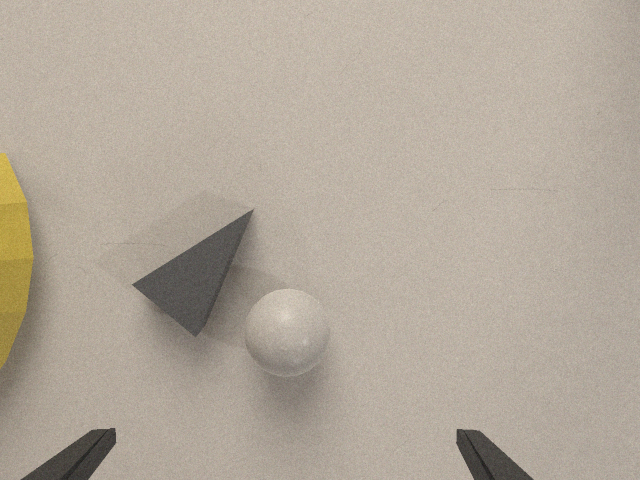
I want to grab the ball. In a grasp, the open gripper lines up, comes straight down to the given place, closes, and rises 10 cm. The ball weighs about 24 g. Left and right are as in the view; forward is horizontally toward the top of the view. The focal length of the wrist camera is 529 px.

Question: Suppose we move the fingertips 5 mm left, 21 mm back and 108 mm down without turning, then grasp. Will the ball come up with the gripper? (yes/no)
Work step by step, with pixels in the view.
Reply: Open fingertips: (194, 366) and (389, 366)
Their height above the table: 26 mm
Way in: clear.
The fingers overlap it by 11 mm from their tips.
They only catch its edge, so the first finger pushes it aside.
Answer: no

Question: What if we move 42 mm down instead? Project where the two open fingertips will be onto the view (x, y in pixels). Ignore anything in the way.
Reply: (161, 377) and (426, 378)

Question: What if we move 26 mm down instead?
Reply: (146, 396) and (436, 396)

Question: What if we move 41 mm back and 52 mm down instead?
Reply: (173, 468) and (418, 468)

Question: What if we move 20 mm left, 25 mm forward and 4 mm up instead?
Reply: (32, 352) and (388, 353)
